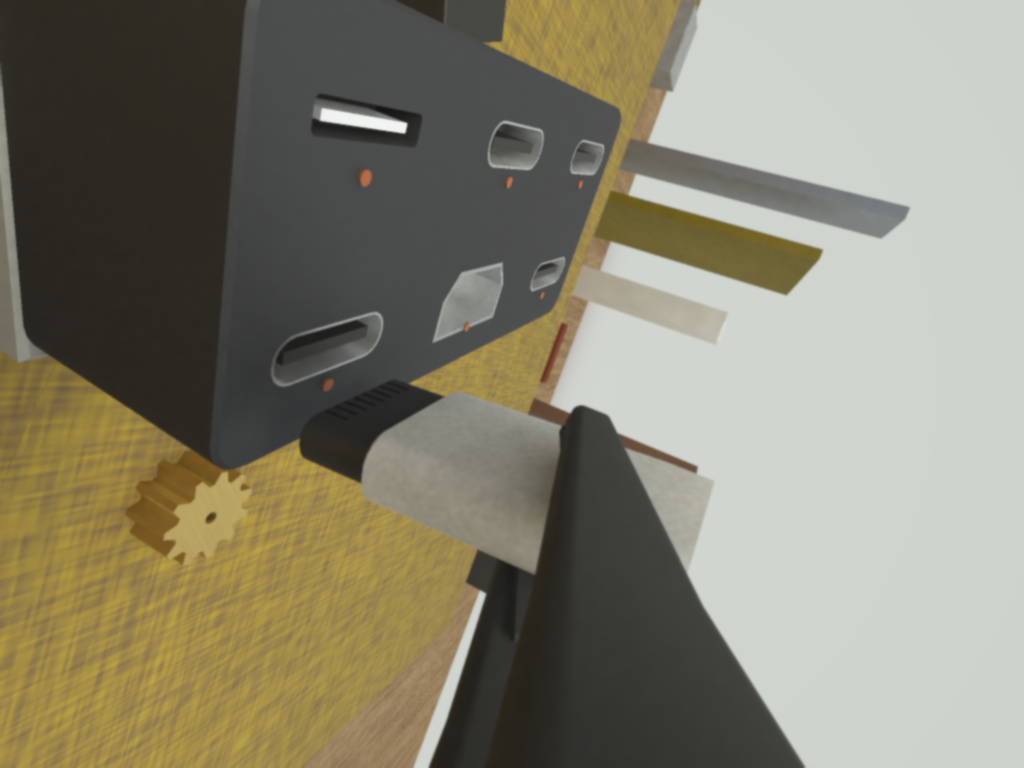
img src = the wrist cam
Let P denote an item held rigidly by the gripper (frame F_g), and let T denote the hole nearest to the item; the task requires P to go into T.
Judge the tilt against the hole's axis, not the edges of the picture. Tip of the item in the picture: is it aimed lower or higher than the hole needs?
lower
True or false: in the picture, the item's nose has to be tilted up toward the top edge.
True
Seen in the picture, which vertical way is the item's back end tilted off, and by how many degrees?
Up, 8°
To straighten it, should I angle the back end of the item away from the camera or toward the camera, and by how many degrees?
Away from the camera, 6 degrees
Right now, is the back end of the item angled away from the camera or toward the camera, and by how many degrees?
Toward the camera, 6 degrees
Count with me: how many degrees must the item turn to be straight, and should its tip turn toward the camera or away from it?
6 degrees, toward the camera.
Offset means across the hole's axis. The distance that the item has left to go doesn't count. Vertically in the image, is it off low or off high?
Low
